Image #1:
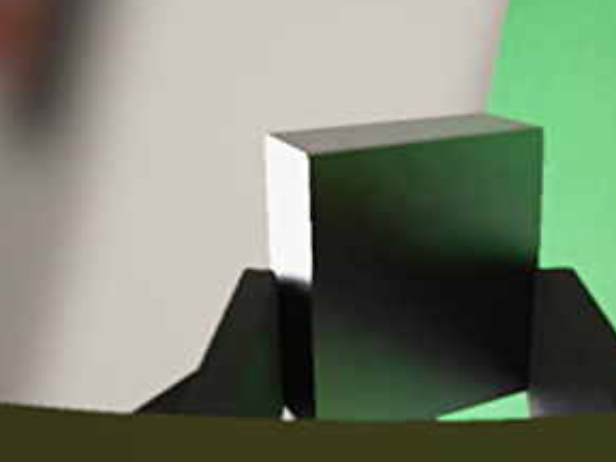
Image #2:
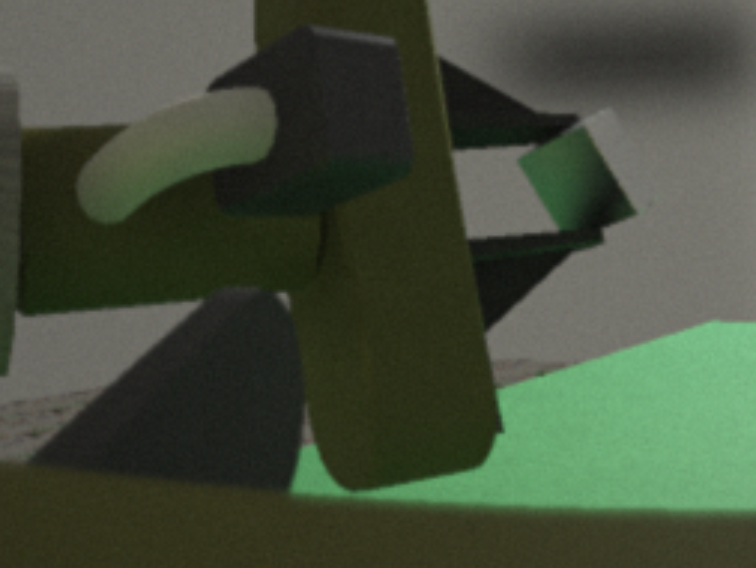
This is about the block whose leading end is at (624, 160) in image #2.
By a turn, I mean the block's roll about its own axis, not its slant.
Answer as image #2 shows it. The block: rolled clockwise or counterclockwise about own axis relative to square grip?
Counterclockwise
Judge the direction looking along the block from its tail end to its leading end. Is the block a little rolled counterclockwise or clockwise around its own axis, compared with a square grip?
Clockwise
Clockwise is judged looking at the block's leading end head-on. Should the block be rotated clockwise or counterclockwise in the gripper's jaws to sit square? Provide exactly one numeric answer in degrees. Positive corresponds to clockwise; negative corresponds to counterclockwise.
26
